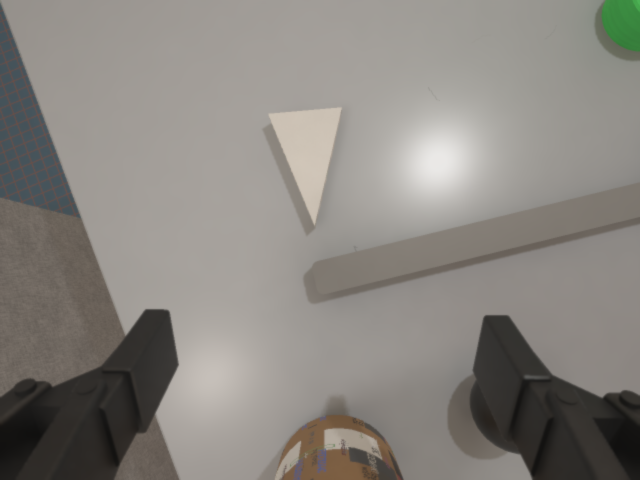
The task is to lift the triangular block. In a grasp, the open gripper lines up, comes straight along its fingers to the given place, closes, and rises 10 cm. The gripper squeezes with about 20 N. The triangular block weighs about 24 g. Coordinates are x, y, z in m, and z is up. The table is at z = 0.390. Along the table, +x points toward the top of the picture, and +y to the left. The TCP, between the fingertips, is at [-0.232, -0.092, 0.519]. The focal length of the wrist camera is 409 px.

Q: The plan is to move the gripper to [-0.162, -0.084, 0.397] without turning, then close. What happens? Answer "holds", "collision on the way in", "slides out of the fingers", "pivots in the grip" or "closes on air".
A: holds

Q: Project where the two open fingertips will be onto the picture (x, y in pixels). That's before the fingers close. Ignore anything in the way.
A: [236, 201] and [391, 203]

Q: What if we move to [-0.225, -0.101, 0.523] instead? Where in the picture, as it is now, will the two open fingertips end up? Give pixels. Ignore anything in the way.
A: [199, 319] and [509, 324]

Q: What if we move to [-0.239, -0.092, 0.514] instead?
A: [179, 358] and [472, 364]

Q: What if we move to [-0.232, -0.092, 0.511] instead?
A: [183, 335] and [469, 340]

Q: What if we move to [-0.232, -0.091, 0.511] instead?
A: [180, 335] and [464, 340]
